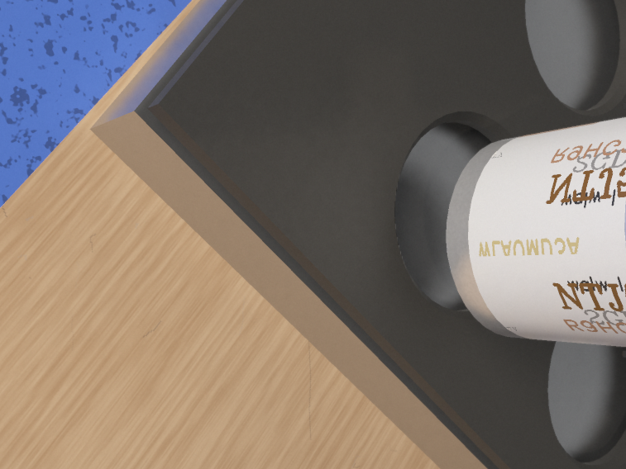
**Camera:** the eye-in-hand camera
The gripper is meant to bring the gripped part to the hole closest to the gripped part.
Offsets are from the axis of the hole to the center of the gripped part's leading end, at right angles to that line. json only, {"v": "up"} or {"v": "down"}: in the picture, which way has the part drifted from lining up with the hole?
{"v": "down"}

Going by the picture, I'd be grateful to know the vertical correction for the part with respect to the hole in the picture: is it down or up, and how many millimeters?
Up, 6.3 mm
